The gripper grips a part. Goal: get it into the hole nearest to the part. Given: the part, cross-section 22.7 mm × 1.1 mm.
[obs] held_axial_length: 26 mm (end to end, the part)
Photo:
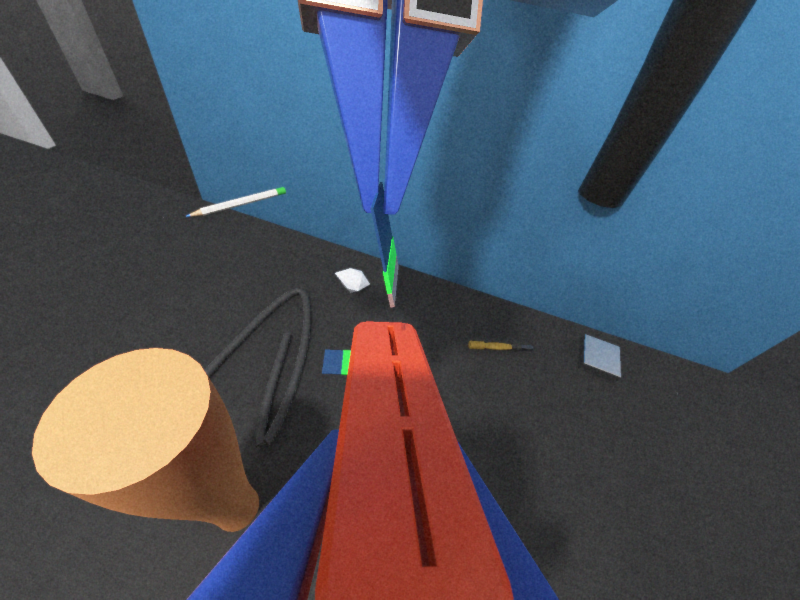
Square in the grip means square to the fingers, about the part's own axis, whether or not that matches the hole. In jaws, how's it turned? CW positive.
+12°

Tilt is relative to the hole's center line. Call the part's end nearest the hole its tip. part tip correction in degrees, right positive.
-12

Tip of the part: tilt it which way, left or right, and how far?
12° to the left

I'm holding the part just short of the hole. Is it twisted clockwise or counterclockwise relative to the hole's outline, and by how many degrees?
Clockwise, 8 degrees.

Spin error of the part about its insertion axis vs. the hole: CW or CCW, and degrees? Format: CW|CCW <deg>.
CW 8

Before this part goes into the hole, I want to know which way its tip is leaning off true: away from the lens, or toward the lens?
Away from the lens

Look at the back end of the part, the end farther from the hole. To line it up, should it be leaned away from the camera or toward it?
Away

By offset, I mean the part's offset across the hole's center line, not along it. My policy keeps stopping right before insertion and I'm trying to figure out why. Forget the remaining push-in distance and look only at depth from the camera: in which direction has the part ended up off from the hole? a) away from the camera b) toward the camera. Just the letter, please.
a

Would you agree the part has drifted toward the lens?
No

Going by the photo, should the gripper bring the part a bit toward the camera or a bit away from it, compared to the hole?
A bit toward the camera, 2.4 mm.
